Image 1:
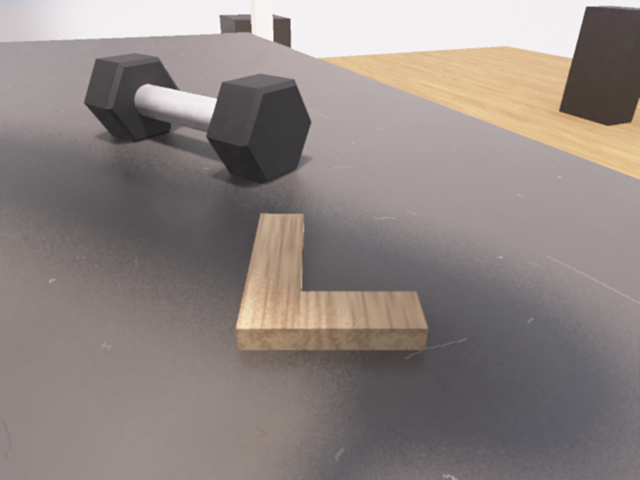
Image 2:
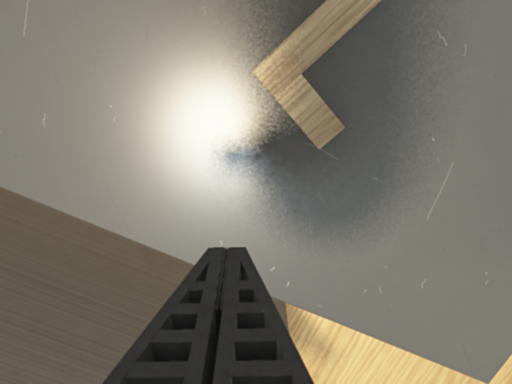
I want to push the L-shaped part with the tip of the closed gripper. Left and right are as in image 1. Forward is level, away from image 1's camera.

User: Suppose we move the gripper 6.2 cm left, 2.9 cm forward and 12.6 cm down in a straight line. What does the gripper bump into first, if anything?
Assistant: Nothing
